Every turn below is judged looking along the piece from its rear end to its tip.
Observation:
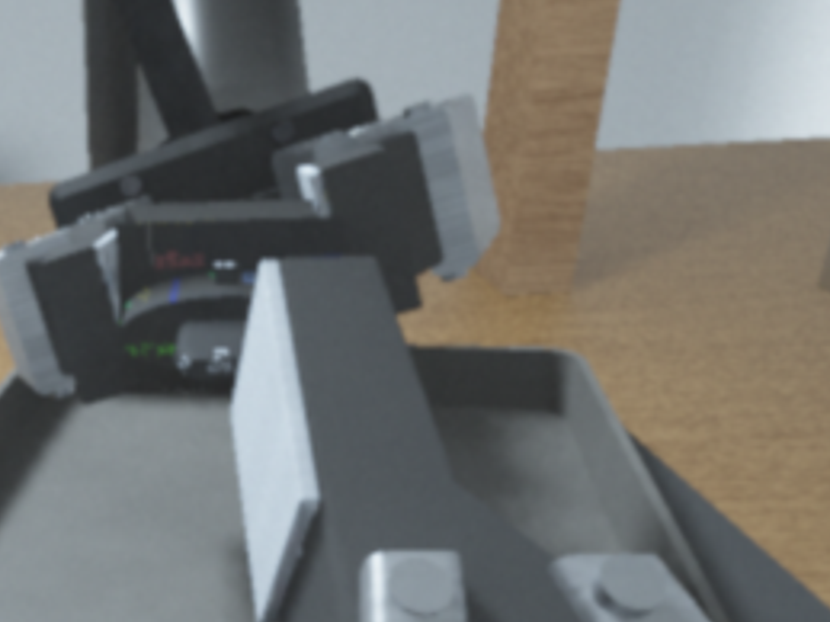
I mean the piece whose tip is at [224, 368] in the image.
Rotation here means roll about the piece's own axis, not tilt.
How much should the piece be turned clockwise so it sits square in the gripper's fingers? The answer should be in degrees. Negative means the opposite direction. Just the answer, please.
16.4
